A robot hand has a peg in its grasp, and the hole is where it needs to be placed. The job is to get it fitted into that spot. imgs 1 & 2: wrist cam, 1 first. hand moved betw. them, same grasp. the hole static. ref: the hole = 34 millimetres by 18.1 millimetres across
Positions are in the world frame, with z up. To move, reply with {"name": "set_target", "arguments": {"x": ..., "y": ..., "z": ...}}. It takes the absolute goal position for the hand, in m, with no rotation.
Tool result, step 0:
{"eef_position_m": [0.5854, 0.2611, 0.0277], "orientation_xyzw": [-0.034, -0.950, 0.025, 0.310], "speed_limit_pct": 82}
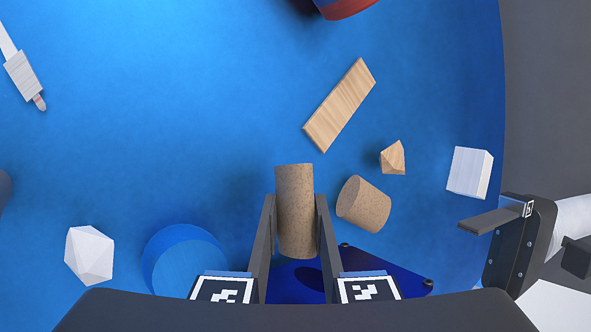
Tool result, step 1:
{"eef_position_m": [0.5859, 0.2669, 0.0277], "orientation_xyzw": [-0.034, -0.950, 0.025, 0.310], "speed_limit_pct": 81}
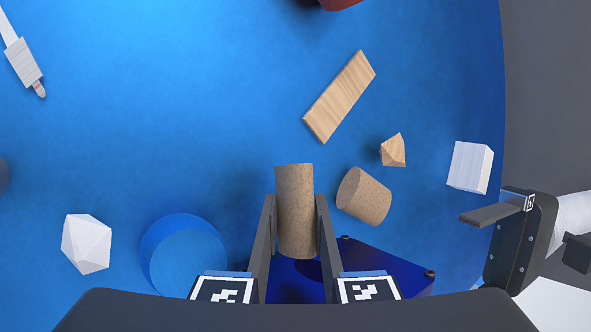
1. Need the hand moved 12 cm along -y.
{"name": "set_target", "arguments": {"x": 0.5859, "y": 0.1469, "z": 0.0277}}

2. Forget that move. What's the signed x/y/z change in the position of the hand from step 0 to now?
[0.0005, 0.0058, 0.0000]
